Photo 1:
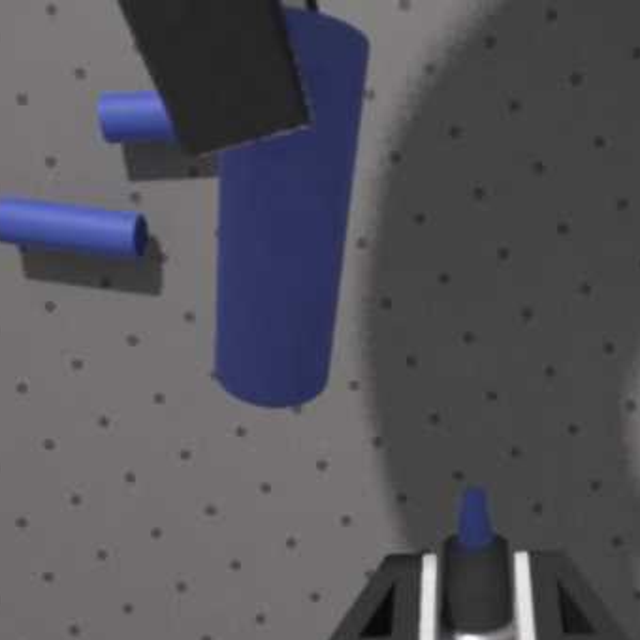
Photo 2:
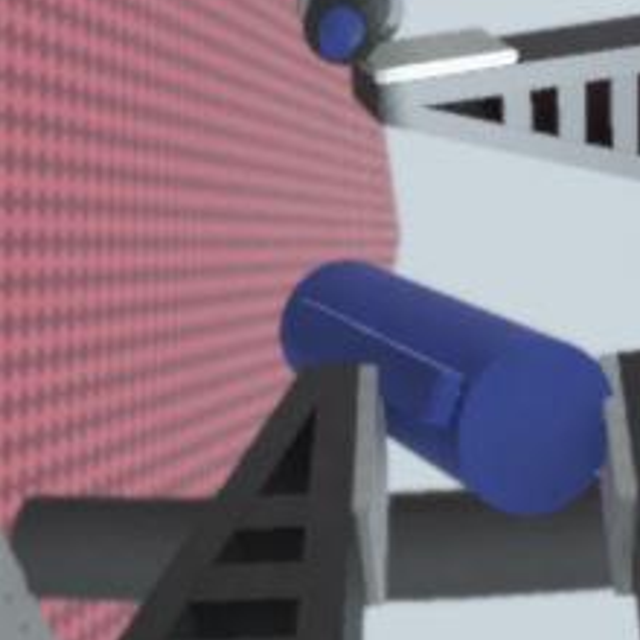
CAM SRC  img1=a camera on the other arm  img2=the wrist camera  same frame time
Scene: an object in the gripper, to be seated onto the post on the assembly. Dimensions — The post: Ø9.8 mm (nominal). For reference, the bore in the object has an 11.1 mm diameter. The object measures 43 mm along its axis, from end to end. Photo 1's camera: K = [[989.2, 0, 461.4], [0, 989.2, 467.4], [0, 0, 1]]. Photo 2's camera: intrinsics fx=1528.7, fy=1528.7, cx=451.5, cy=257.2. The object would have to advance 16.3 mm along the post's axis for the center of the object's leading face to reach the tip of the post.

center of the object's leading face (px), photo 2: (343, 326)
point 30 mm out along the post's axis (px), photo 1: (469, 259)
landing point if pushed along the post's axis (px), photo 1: (280, 494)
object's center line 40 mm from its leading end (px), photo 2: (521, 418)
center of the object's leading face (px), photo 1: (272, 373)
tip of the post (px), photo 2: (335, 47)
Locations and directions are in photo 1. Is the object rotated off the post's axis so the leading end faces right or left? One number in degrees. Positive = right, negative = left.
-9.3
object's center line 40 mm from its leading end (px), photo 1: (295, 64)
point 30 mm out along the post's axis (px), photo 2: (302, 142)
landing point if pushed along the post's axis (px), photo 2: (356, 262)
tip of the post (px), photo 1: (474, 489)
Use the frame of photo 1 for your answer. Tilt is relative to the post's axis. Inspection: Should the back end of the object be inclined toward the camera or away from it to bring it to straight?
The back end should be inclined 29.3° away from the camera.
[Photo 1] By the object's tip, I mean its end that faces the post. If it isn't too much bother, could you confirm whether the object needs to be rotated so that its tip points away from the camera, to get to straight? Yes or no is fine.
No
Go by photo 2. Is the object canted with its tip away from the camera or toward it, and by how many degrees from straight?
Tip away from the camera, 21.8°
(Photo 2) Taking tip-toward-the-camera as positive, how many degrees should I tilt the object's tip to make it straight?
21.8 degrees
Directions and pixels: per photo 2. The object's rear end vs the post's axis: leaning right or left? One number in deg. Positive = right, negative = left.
22.1
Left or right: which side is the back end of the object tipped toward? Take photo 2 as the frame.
Right
